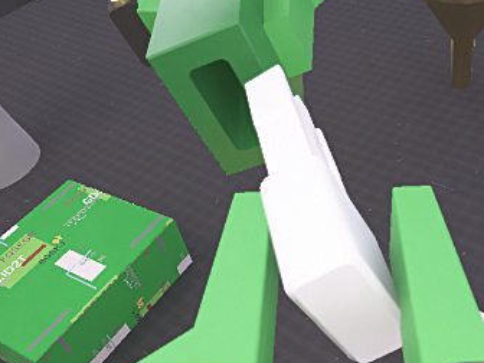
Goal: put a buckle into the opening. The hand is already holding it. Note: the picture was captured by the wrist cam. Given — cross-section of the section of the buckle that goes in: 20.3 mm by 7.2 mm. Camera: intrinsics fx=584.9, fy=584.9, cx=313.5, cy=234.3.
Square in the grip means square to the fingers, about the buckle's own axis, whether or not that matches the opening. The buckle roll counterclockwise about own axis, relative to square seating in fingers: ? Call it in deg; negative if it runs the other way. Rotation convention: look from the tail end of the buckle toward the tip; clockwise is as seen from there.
24

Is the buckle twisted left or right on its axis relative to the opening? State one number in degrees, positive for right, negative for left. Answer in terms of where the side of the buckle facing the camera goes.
-5

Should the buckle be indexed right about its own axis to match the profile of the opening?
yes

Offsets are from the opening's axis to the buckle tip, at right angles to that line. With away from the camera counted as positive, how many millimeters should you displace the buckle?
3.5 mm

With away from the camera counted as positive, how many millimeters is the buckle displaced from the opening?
-3.5 mm

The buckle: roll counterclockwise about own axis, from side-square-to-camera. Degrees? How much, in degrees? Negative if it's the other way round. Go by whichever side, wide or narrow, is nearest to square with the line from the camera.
13

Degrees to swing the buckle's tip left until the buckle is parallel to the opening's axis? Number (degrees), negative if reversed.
-10

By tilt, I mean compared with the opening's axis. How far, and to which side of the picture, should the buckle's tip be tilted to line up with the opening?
10° to the right

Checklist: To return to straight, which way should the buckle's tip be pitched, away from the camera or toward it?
The tip should be pitched 4° toward the camera.

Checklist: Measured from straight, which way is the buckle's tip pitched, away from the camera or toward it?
The tip is pitched 4° away from the camera.

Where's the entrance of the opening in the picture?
(232, 108)

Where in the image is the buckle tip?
(285, 110)

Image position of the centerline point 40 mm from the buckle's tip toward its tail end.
(338, 264)

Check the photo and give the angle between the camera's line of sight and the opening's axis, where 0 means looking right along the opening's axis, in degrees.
36°

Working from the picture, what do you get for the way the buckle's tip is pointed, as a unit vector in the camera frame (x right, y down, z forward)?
[-0.22, -0.69, 0.69]

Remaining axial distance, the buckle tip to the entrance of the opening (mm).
4.8 mm

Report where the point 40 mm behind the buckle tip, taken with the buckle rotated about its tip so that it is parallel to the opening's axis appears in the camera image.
(290, 279)

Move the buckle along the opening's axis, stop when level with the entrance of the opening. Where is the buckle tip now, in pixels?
(285, 95)
